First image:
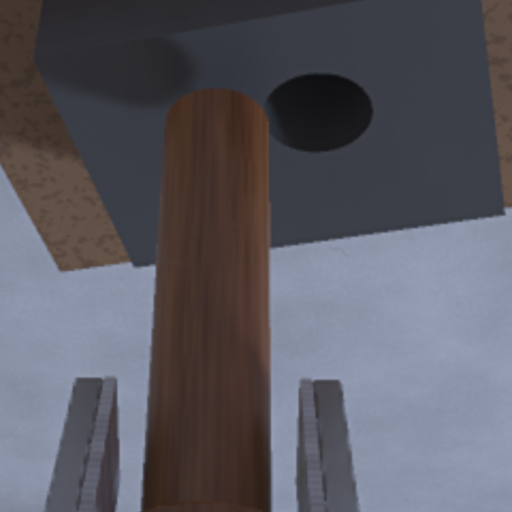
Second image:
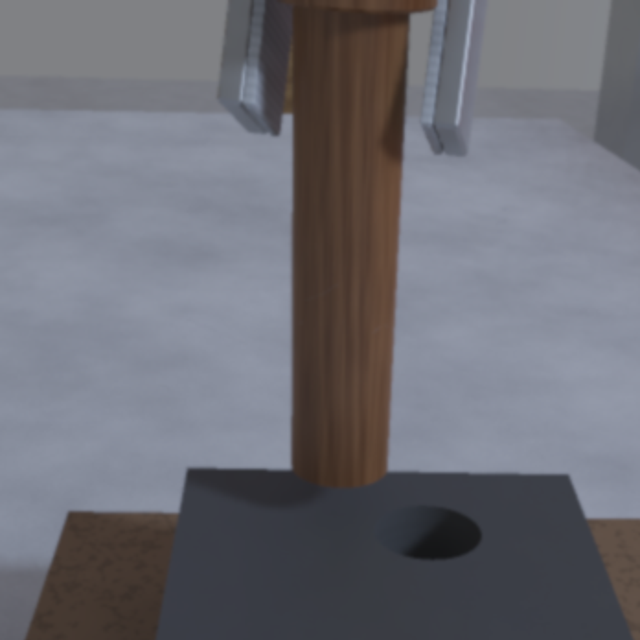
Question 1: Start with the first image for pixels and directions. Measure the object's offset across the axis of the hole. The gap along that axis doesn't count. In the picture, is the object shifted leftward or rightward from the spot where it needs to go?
It's shifted leftward.

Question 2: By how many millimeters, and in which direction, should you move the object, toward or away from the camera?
5.3 mm away from the camera

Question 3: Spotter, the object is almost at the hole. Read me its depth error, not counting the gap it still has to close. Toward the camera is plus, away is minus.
+5.3 mm

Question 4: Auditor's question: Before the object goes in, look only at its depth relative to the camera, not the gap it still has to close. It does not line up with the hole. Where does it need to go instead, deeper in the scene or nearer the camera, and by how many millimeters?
Deeper in the scene, 5.3 mm
